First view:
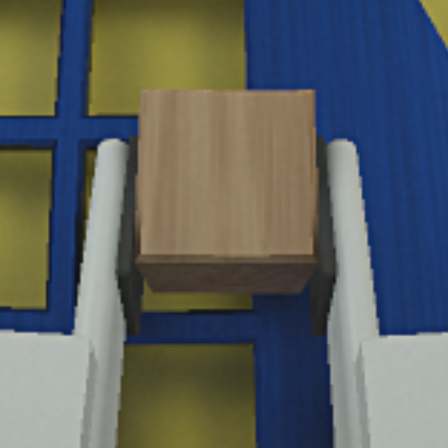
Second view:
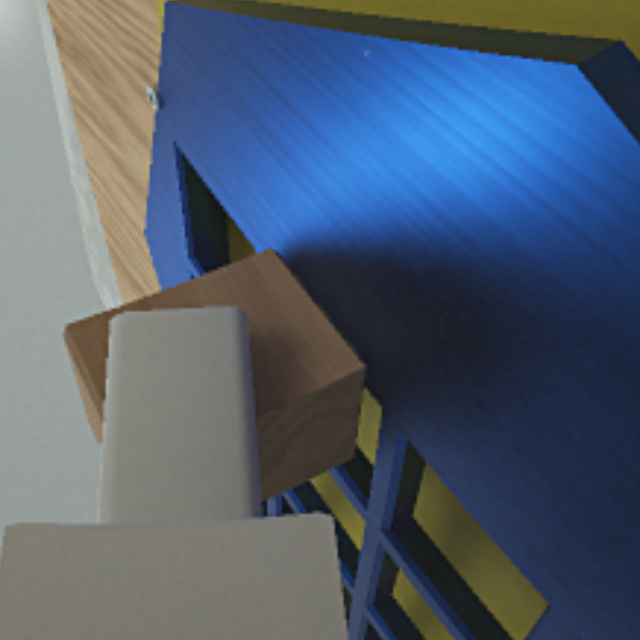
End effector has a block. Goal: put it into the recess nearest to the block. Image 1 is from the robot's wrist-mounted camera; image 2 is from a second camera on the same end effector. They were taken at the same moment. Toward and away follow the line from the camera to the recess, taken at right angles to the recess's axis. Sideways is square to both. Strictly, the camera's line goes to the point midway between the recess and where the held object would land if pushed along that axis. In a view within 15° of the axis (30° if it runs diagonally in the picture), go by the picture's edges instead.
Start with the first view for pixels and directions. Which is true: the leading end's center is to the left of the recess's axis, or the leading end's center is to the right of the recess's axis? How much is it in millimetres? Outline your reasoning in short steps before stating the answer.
Leading end at (226, 223), recess at (165, 224)
Gap along the axis ≈ 0.1 mm
Pushed straight in, it lands at (226, 224)
Its miss has a component of 61.6 px to the right
Scale that way ≈ 6.2 px/mm
Offset = 61.6 / 6.2 = 9.9 mm
Answer: right, 9.9 mm

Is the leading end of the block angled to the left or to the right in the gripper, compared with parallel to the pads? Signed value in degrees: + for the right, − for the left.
0

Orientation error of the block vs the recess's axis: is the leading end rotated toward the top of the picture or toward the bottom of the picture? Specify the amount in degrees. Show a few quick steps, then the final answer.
Leading end at (226, 223)
30 mm back along its center line: (226, 173)
If it were straight, that would be at (226, 173)
The difference has a component of 0.0 px toward the bottom of the picture
At about 7.53 px/mm, that's 0.0 / 7.53 = 0.0 mm
Its tail end leans asin(0.0 / 30) = 0° that way
Answer: 0 degrees

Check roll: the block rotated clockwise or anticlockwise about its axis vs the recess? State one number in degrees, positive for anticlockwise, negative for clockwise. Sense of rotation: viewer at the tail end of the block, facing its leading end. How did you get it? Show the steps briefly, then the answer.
Across its leading end, its midline runs from (160, 223) to (292, 223)
Matched to the recess, that would run from (160, 224) to (292, 222)
So it's rolled about 1° clockwise
Answer: -1
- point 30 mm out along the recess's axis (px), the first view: (149, 174)
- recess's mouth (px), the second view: (318, 392)
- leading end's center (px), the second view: (318, 353)
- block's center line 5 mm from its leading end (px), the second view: (286, 368)
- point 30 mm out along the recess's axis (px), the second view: (119, 476)
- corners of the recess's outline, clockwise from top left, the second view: (270, 271), (377, 407), (364, 505), (274, 381)
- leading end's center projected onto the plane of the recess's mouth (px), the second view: (319, 353)
